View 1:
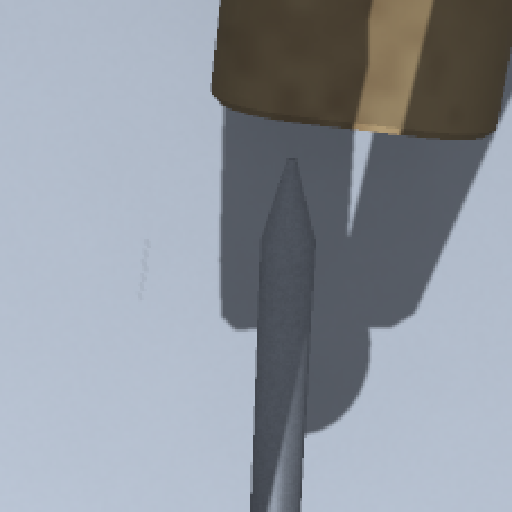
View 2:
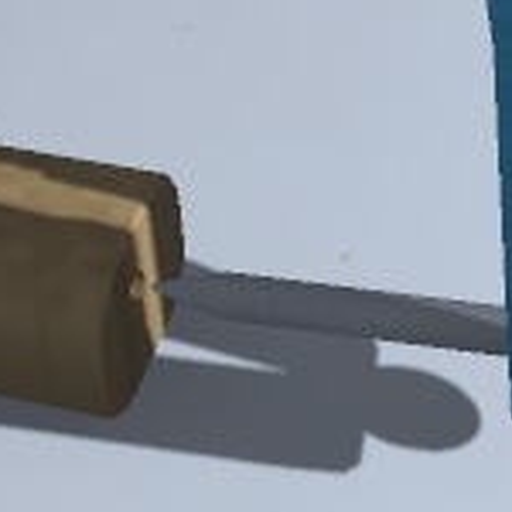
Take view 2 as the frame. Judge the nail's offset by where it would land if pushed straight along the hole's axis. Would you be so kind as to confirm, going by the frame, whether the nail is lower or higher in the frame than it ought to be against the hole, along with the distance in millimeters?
Higher, 1.2 mm
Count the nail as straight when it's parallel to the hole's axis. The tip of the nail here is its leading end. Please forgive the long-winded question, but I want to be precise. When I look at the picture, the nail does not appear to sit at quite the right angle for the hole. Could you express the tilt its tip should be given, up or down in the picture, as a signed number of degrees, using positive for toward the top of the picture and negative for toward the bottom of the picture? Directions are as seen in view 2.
+3°
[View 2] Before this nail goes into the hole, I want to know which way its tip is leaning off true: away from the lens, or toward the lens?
Toward the lens
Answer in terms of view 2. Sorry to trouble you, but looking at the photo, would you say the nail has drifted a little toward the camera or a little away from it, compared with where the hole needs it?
toward
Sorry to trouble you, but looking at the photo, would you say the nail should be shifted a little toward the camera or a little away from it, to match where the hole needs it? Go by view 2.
away
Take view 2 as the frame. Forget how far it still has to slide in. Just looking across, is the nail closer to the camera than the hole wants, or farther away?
closer
